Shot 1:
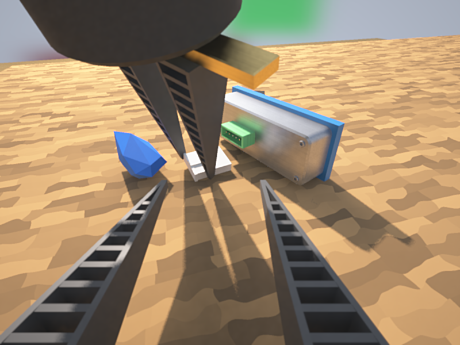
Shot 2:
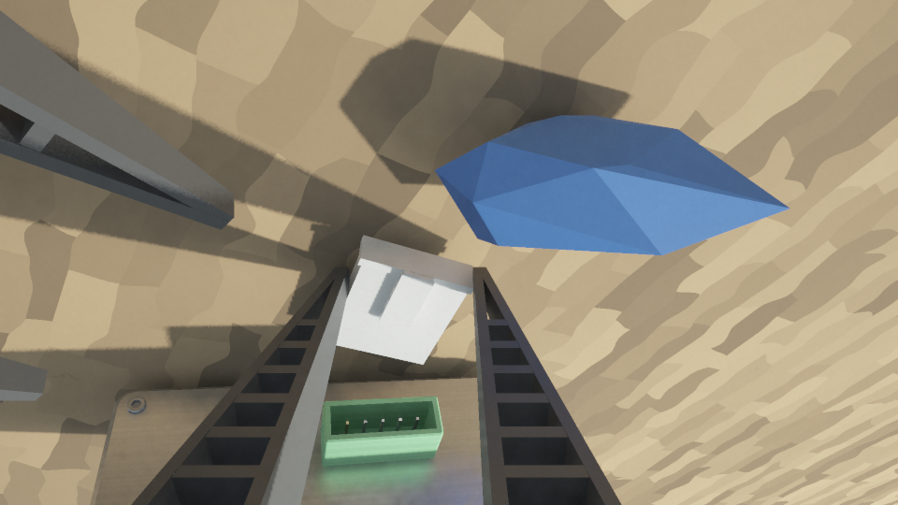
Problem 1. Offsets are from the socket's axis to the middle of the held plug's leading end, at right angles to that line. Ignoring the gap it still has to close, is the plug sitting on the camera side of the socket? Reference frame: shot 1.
No
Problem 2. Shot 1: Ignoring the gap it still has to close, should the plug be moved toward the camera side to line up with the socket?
Yes
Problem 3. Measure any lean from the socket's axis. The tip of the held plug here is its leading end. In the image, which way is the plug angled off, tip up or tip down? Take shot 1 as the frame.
Tip down
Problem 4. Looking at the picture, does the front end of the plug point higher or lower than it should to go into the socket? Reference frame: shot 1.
lower
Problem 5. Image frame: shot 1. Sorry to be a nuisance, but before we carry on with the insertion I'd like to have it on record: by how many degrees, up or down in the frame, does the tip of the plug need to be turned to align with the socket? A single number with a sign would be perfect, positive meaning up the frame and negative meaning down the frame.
+6°
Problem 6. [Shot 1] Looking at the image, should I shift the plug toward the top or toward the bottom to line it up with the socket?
Shift it toward the top of the image.
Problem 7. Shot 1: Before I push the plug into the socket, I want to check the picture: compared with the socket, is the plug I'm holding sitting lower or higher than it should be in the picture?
lower
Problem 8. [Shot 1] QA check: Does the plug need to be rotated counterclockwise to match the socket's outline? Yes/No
Yes
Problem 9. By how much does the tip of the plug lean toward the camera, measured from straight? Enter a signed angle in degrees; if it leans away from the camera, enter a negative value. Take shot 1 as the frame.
9°
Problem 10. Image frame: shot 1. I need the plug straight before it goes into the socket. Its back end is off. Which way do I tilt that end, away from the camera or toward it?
Toward the camera.
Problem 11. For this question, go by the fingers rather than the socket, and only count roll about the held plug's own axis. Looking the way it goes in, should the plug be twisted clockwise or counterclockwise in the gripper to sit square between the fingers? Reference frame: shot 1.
It should be twisted clockwise in the gripper.
